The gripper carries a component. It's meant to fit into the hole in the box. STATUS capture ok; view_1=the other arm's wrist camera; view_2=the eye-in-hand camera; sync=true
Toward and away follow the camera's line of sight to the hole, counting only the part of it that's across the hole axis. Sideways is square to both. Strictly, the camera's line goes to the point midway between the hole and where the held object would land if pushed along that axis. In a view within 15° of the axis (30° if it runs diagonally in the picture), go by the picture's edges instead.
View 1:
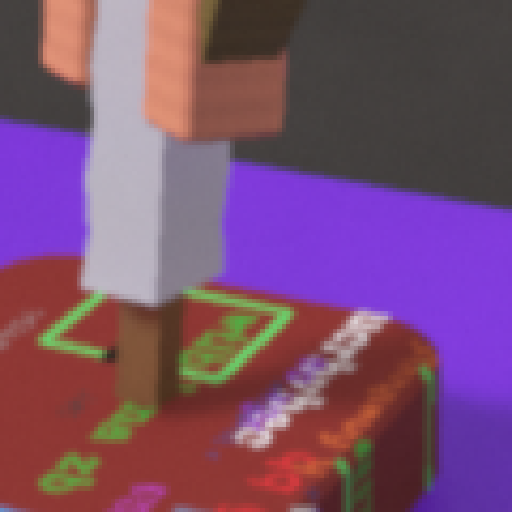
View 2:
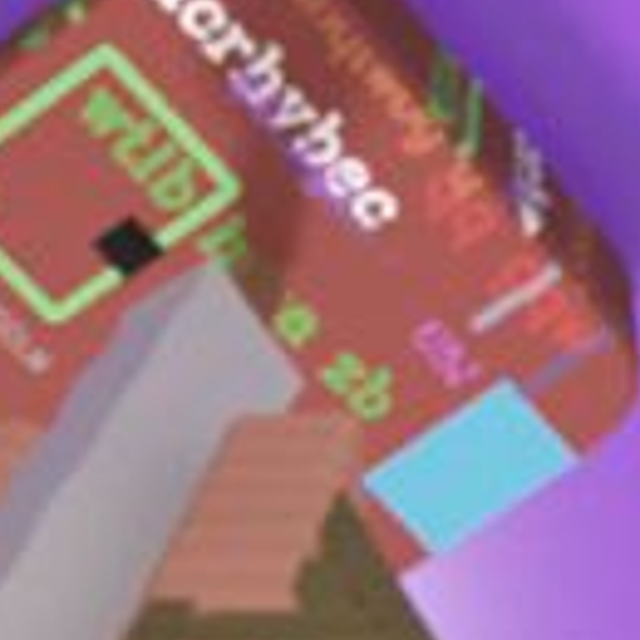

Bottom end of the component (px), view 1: [148, 397]
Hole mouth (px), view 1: [129, 353]
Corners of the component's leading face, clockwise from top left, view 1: [115, 398], [140, 385], [180, 395], [155, 409]
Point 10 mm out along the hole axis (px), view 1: [125, 243]
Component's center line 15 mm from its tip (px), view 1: [157, 215]
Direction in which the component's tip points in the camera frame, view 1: [-0.06, 0.98, 0.20]
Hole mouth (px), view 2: [129, 247]
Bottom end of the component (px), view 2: [255, 279]
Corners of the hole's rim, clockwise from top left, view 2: [89, 243], [131, 212], [169, 251], [126, 282]
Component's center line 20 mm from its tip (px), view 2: [165, 432]
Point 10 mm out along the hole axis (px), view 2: [89, 331]
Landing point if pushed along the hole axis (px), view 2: [256, 273]
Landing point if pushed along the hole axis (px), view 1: [148, 405]

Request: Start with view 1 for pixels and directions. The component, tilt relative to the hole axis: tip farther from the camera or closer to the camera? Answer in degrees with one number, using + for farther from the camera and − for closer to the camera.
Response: -7

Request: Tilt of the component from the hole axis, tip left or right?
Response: Left

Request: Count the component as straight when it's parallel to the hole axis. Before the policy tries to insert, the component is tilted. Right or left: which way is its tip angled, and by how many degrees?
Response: Left, 5 degrees

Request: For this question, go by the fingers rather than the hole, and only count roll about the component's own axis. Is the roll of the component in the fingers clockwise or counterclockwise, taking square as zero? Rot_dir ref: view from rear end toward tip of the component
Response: Counterclockwise

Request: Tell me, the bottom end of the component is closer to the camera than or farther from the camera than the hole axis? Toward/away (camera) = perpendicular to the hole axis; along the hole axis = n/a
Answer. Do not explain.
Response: Closer

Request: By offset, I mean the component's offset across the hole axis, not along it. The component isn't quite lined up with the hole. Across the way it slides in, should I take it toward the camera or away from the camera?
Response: away
